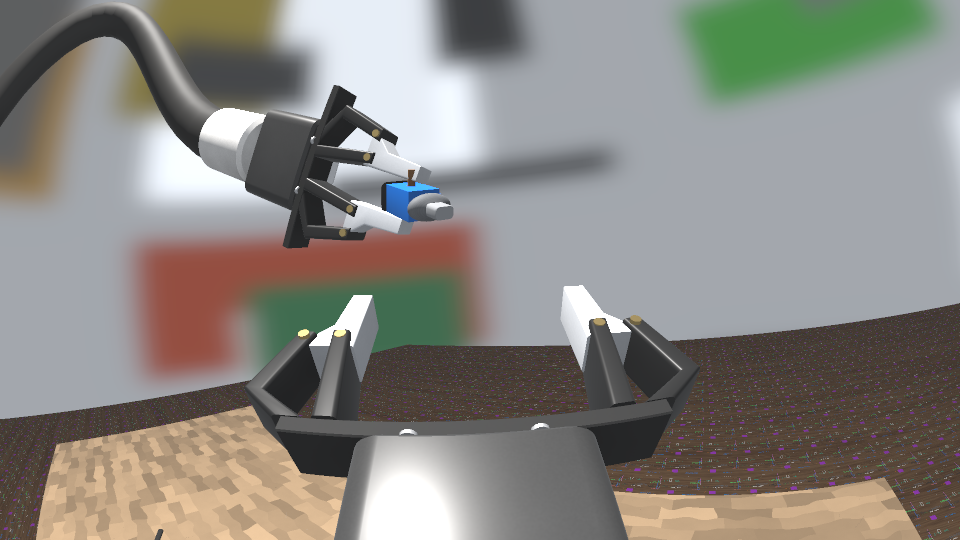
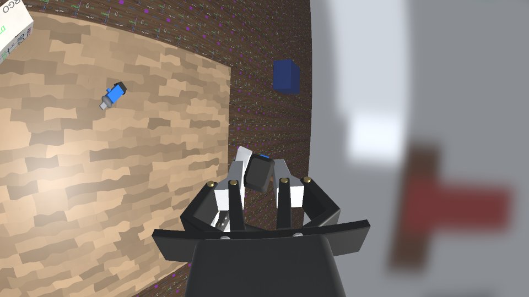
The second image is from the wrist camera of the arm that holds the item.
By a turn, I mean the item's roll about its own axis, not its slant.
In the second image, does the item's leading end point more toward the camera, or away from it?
away
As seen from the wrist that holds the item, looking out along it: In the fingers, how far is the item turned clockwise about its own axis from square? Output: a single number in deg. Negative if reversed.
+20.7
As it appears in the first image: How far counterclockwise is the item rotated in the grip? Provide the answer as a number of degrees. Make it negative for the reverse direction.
+20.7
